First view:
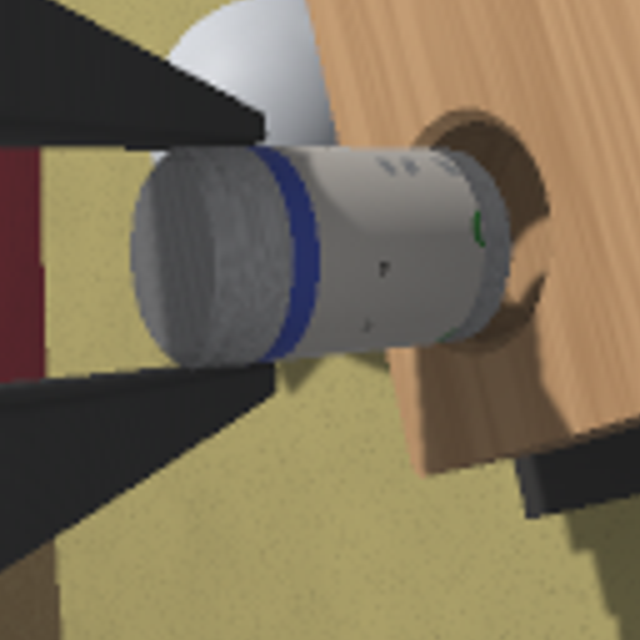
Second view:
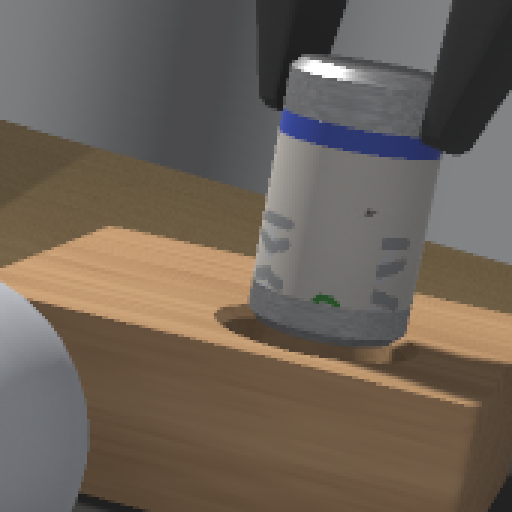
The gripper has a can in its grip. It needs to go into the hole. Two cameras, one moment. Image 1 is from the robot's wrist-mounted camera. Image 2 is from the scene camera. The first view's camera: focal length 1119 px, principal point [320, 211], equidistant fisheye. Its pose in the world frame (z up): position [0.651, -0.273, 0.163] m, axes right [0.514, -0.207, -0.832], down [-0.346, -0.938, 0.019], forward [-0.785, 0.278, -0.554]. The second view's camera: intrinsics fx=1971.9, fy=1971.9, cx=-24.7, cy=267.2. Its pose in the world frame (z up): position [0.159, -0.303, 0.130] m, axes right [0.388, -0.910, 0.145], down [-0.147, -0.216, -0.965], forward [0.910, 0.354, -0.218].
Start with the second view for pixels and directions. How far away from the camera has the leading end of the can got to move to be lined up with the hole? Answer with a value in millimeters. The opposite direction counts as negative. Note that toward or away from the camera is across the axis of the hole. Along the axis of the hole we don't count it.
1

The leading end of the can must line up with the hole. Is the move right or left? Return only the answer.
Left

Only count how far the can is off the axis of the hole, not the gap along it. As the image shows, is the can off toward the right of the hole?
Yes
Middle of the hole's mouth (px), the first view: [464, 232]
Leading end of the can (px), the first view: [455, 245]
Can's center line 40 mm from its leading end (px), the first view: [234, 255]
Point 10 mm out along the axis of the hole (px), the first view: [415, 234]
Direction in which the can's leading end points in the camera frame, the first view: [0.83, -0.02, 0.56]
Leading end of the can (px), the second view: [324, 328]
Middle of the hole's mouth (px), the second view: [315, 332]
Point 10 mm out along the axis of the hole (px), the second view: [325, 281]
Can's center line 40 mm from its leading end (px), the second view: [364, 120]
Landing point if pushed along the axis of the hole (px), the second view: [322, 335]
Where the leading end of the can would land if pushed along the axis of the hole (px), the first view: [463, 244]
